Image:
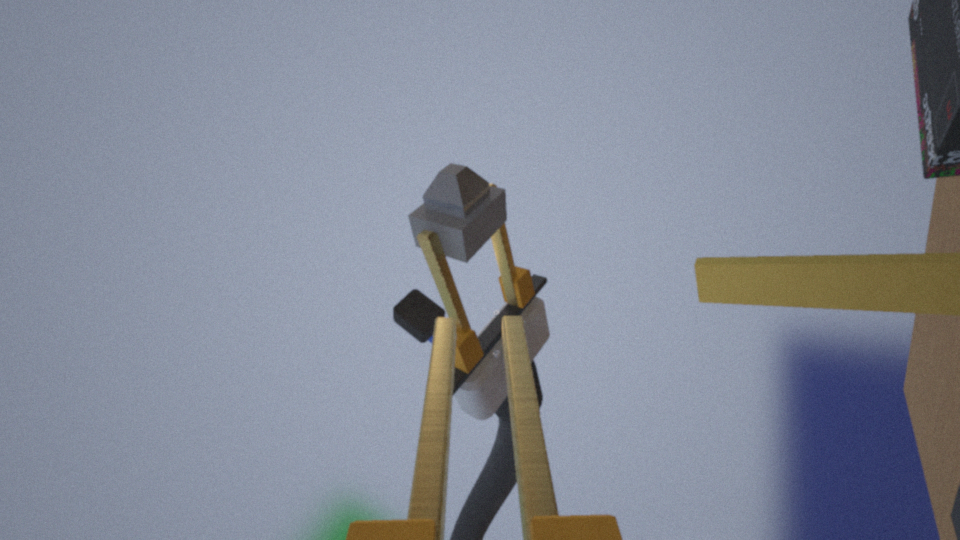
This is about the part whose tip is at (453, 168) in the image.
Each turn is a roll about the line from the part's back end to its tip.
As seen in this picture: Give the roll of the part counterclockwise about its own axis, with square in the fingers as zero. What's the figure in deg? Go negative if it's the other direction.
+6

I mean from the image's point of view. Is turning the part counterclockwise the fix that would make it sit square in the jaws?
no

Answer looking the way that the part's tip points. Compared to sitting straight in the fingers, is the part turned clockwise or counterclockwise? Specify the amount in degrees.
clockwise, 6°
